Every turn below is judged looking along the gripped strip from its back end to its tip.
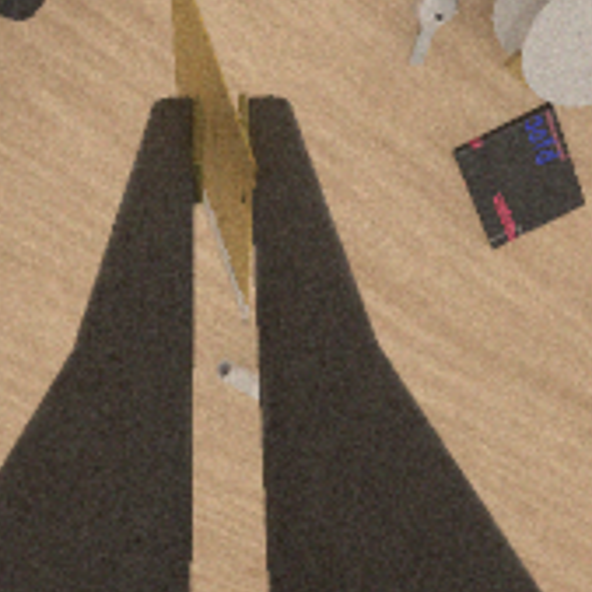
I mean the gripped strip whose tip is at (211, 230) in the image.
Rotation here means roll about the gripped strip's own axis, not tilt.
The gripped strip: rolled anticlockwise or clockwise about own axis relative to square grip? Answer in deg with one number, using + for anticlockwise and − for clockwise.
18
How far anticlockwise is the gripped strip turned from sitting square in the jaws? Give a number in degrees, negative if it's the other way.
18
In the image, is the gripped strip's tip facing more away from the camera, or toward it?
away
